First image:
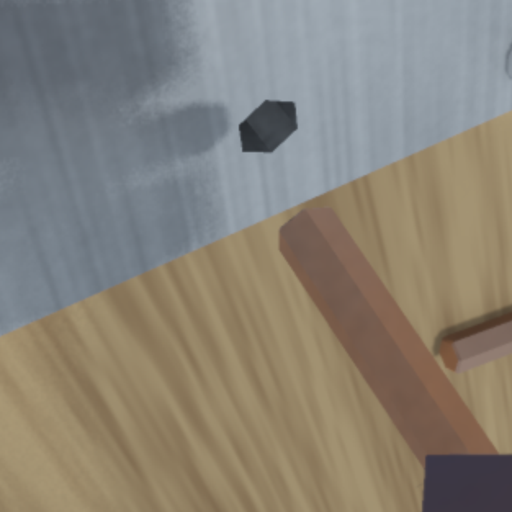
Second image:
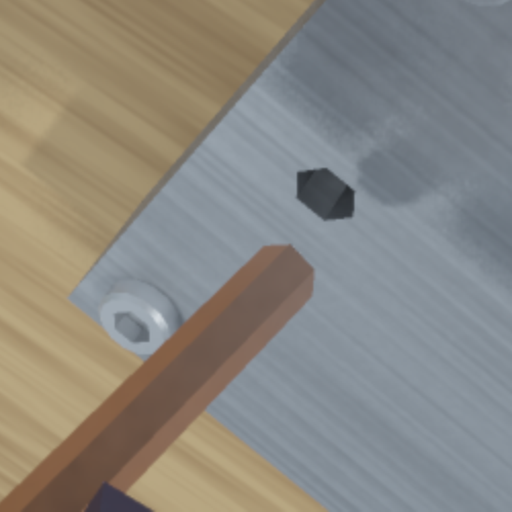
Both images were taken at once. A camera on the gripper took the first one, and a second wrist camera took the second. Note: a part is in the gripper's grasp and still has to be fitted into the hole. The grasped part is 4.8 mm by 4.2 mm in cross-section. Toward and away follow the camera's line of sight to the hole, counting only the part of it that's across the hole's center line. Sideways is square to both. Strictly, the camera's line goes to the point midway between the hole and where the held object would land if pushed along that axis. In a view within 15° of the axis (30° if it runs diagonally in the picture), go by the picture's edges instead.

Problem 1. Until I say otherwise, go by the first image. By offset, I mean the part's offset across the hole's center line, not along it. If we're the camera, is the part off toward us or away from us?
toward us

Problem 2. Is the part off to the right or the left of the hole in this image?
The left

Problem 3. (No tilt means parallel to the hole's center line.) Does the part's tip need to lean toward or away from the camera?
It needs to lean away from the camera.

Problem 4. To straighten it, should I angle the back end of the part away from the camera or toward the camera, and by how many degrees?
Toward the camera, 9 degrees

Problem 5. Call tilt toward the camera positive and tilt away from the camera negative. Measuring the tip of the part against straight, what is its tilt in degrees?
+9°
